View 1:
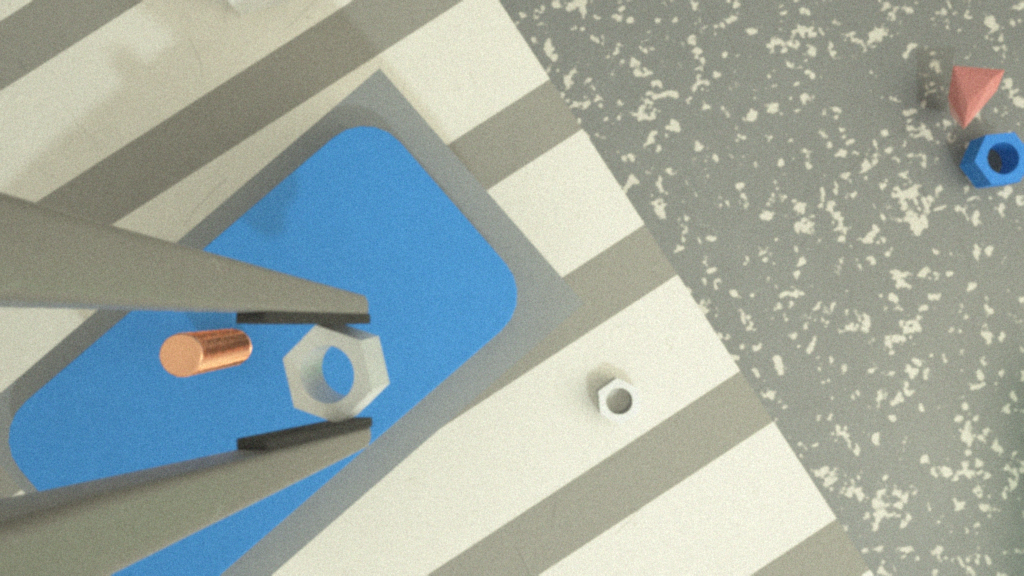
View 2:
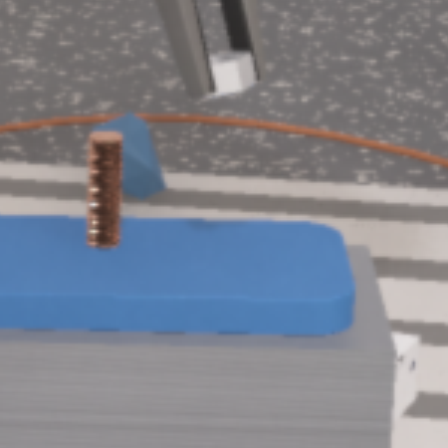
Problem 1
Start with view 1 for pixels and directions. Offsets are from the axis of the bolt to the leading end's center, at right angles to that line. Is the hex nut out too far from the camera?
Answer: No
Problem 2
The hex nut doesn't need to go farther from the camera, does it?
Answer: Yes, it does.
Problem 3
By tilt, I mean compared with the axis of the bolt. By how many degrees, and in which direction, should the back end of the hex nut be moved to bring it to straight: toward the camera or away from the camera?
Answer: 14°, toward the camera
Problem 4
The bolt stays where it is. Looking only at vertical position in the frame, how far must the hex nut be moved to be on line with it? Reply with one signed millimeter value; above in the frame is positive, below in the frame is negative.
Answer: +8.0 mm
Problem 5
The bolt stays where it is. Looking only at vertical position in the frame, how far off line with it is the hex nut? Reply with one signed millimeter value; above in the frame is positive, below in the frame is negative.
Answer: -8.0 mm
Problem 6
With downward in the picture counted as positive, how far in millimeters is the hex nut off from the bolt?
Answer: +8.0 mm
